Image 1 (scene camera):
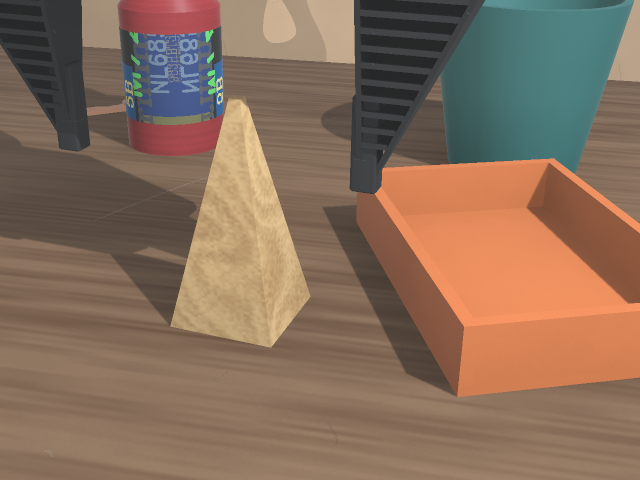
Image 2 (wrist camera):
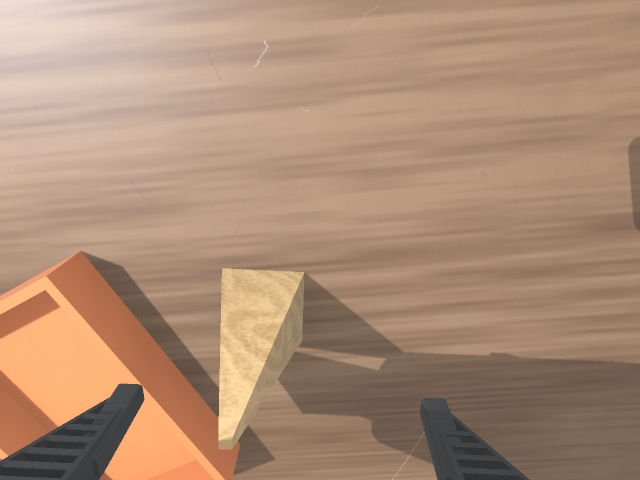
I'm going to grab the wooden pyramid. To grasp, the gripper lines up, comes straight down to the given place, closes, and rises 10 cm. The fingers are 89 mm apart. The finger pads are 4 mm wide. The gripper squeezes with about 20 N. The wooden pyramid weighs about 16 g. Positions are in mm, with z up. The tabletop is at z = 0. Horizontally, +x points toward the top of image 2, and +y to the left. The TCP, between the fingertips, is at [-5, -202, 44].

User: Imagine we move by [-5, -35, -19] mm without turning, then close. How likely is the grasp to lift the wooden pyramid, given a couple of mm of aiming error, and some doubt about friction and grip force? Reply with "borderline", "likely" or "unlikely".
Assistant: unlikely
